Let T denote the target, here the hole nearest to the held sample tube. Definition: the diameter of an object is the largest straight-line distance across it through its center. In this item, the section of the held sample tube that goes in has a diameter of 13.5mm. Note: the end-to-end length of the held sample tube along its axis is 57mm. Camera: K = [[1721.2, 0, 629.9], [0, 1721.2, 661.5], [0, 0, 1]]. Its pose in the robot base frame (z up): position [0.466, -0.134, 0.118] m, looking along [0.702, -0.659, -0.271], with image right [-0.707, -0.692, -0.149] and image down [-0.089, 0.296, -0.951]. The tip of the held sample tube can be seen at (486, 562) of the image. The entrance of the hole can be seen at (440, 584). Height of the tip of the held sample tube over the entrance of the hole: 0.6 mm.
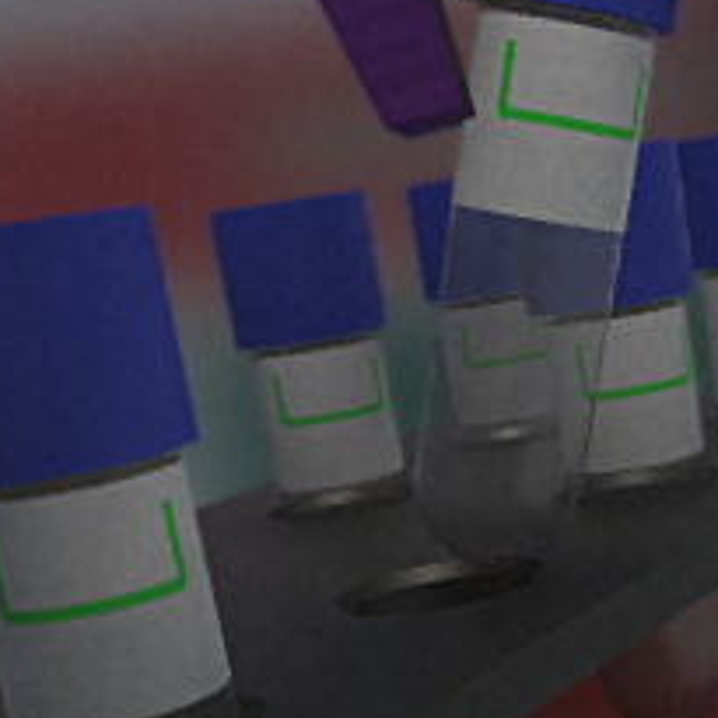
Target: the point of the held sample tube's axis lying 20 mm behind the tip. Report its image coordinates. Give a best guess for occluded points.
(523, 318)
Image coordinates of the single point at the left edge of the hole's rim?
(347, 601)
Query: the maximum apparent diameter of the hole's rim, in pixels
189
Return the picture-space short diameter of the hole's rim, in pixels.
40
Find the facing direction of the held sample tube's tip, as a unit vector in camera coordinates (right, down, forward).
[-0.17, 0.95, 0.26]
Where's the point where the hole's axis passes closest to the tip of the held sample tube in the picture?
(439, 578)
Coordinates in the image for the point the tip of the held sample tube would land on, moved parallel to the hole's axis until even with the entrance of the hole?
(487, 568)
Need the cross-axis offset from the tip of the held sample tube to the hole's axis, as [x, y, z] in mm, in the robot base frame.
[0.1, 5.0, 0.0]
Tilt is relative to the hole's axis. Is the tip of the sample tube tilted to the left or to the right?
The tip is tilted to the left.
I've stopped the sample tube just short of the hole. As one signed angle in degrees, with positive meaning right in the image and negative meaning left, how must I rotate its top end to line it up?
-18°
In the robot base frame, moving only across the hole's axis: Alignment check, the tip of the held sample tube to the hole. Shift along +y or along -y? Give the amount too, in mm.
5 mm +y
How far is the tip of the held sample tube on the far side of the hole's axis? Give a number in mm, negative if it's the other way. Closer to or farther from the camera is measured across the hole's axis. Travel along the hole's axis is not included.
3
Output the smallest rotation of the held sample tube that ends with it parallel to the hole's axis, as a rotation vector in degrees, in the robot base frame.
[-13, 13, 0]
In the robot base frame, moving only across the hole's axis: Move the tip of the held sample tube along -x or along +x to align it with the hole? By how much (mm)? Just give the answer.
0 mm
